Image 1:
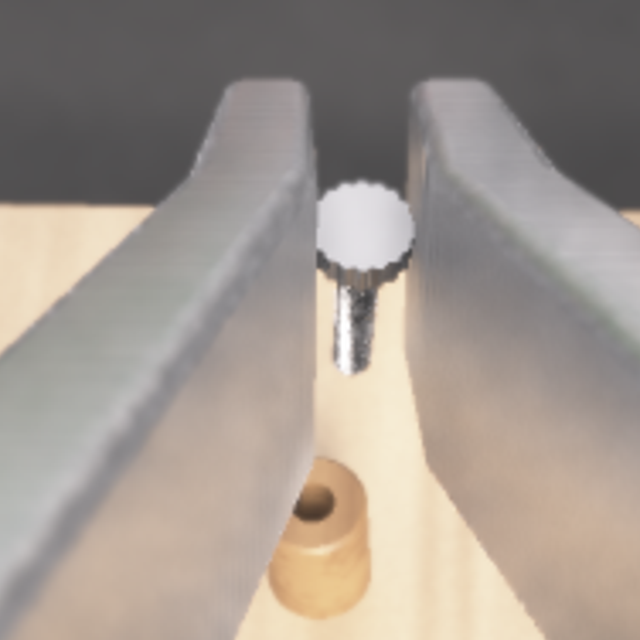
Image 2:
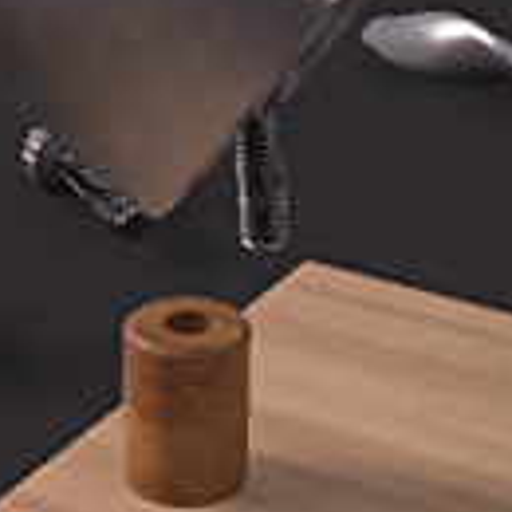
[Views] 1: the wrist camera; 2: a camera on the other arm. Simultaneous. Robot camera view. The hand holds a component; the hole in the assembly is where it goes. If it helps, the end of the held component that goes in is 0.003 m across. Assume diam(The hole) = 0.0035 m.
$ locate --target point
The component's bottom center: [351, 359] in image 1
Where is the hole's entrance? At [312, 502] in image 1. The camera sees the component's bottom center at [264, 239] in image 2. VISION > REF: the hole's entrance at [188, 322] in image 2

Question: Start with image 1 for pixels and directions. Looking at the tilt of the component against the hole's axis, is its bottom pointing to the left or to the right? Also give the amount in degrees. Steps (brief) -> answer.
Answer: Bottom at [351, 359]
10 mm back along its center line: [357, 287]
If it were straight, that would be at [347, 283]
The difference has a component of 9.9 px to the right
At about 14.24 px/mm, that's 9.9 / 14.24 = 0.7 mm
Its rear end leans asin(0.7 / 10) = 4° that way, so its bottom points to the left
Answer: left, 4°

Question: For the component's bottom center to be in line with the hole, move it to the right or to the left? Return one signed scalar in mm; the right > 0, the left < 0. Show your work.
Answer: Bottom at [351, 359], hole at [312, 502]
Gap along the axis ≈ 9.2 mm
Pushed straight in, it lands at [355, 421]
Its miss has a component of 49.3 px to the right
Scale that way ≈ 12.98 px/mm
Offset = 49.3 / 12.98 = 3.8 mm
Answer: -3.8

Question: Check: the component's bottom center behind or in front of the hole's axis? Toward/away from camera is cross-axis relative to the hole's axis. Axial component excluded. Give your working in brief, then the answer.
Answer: Image 1: bottom at [351, 359], hole at [312, 502]
Image 2: bottom at [264, 239], hole at [188, 322]
Let g be the gap along the axis, d the offset away from image 1's camera, and s the offset to the right in image 1
s ≈ 3.8 mm
In image 1 it looks 10.2 mm out along the axis: 0.47 g + 0.88 d - 0.02 s = 10.2
In image 2 it looks 5.3 mm out along the axis: 0.89 g - 0.18 d - 0.42 s = 5.3
Solving: g = 9.1 mm, d = 6.8 mm
Answer: behind
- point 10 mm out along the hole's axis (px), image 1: [305, 436]
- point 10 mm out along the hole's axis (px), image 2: [190, 185]
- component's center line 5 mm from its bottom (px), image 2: [261, 168]
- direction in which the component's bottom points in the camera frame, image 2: [0.04, 0.89, 0.45]
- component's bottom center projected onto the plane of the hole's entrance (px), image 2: [260, 368]
